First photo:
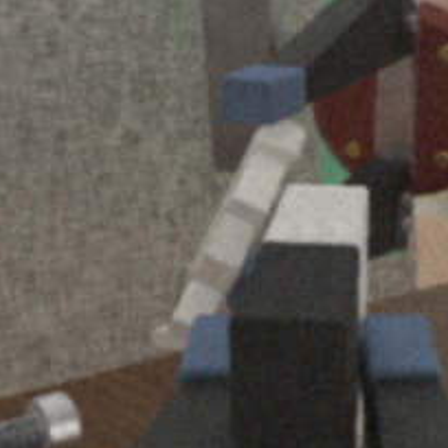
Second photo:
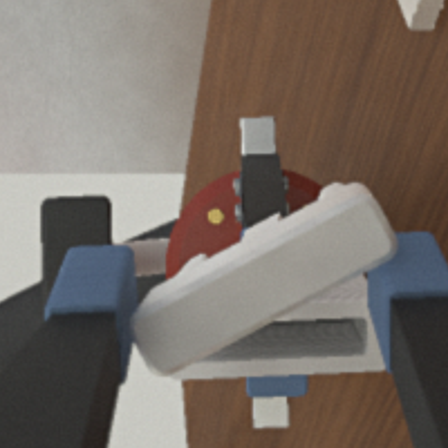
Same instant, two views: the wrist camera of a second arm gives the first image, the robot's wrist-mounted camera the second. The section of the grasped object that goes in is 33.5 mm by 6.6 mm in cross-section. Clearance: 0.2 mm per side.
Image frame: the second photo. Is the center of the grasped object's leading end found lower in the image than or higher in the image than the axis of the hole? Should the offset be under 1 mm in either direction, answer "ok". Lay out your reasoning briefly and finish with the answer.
Leading end at (271,237), hole at (276,340)
Gap along the axis ≈ 8.1 mm
Pushed straight in, it lands at (269,230)
Its miss has a component of 109.6 px toward the top of the picture
Scale that way ≈ 5.39 px/mm
Offset = 109.6 / 5.39 = 20.3 mm
=> Higher
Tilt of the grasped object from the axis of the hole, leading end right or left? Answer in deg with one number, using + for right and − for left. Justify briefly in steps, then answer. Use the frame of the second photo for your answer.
Leading end at (271,237)
30 mm back along its center line: (264,272)
If it were straight, that would be at (277,271)
The difference has a component of 13.1 px left
At about 7.0 px/mm, that's 13.1 / 7.0 = 1.9 mm
Its tail end leans asin(1.9 / 30) = 4° that way, so its leading end points right
=> 4
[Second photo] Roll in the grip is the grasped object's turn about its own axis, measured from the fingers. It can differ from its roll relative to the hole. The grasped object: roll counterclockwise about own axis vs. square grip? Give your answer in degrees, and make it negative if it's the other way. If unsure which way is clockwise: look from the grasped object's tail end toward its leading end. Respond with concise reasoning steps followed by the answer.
Across its leading end, its midline runs from (196,277) to (346,197)
Square in the fingers, that would run from (186,240) to (356,234)
So it's rolled about 26° counterclockwise
=> 26
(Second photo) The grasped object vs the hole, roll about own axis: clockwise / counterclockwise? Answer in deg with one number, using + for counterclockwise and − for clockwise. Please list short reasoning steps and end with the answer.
Across its leading end, its midline runs from (196,277) to (346,197)
Matched to the hole, that would run from (186,240) to (356,234)
So it's rolled about 26° counterclockwise
=> 26
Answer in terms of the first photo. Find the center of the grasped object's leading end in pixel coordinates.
(215,273)
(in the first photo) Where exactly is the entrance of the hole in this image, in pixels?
(326,300)
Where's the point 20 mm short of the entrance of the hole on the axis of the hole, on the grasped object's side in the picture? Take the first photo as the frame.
(336,254)
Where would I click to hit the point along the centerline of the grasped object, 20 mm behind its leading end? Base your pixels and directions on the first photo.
(236,227)
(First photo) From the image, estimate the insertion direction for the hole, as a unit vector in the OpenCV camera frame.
[-0.11, 0.25, -0.96]
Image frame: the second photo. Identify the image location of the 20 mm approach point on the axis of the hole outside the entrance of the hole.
(281,374)
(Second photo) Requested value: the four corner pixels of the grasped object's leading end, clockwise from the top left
(187,260), (337,181), (355,214), (205,293)
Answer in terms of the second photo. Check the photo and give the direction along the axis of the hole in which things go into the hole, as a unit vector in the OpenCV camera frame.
[0.00, 0.03, 1.00]
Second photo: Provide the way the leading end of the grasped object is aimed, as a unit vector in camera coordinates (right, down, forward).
[0.06, 0.03, 1.00]
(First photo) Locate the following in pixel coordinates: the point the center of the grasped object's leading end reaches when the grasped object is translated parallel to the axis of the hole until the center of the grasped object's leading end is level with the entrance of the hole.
(205,293)
